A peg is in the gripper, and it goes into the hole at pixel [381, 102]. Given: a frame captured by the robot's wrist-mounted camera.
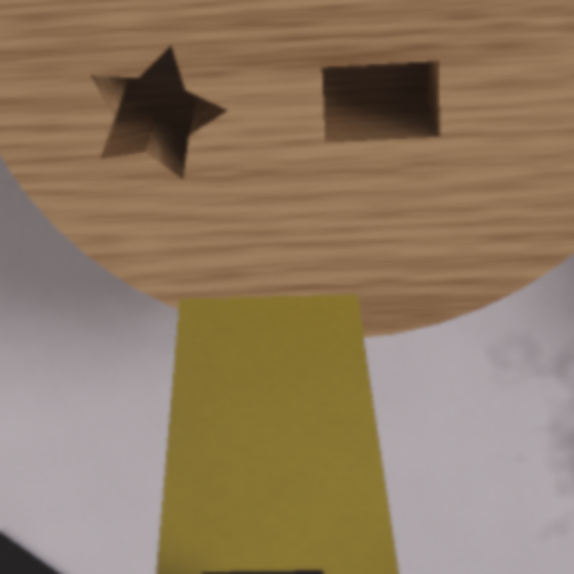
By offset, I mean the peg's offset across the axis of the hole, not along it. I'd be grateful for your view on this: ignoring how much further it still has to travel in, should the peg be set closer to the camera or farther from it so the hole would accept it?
farther

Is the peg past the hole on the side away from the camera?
No

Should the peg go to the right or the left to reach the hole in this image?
The right

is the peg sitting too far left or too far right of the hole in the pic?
too far left

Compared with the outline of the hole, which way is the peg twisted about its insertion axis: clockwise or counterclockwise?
It's twisted clockwise.

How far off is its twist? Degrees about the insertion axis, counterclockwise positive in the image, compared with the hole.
-2

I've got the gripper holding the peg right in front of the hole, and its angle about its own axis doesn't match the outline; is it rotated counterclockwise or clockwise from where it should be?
It's rotated 2° clockwise from where it should be.

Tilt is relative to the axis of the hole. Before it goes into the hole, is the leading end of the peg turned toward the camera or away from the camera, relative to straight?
toward

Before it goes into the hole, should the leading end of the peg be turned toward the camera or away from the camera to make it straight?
away
